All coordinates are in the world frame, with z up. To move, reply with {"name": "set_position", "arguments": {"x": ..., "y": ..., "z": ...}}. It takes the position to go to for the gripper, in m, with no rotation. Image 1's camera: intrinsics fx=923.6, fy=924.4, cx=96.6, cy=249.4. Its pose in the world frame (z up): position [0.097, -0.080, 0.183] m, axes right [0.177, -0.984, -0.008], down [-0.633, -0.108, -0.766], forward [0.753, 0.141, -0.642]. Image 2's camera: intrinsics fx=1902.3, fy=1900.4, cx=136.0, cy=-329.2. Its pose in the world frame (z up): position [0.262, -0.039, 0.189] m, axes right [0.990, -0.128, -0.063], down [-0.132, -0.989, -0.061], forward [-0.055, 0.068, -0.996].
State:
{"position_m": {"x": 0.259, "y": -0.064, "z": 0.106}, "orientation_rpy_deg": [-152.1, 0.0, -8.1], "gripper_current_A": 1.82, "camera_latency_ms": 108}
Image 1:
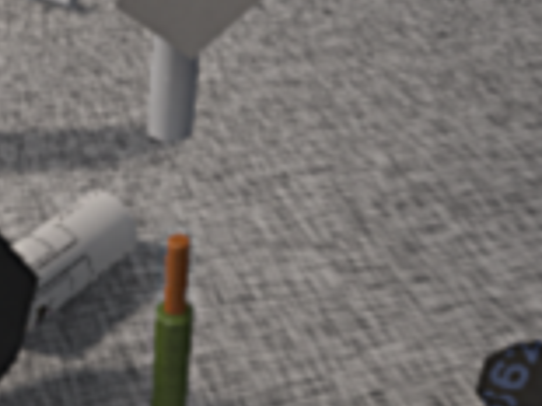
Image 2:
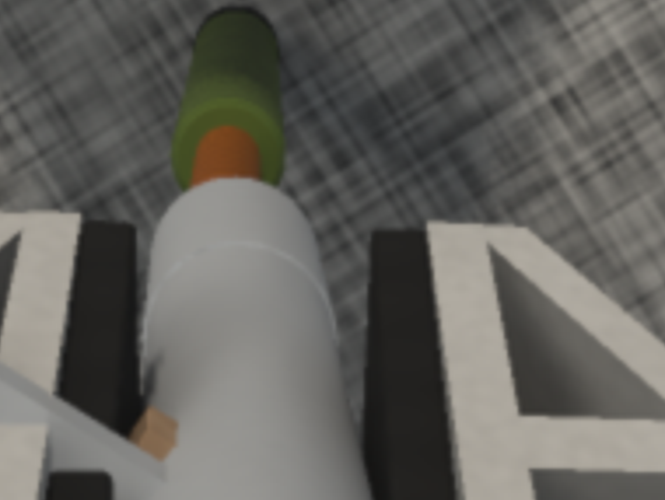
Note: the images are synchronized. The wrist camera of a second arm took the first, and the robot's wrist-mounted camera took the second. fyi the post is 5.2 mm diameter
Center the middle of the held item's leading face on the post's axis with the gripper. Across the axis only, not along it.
{"name": "set_position", "arguments": {"x": 0.257, "y": -0.067, "z": 0.106}}
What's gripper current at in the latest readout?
1.82 A
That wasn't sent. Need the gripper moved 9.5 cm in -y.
{"name": "set_position", "arguments": {"x": 0.259, "y": -0.159, "z": 0.106}}
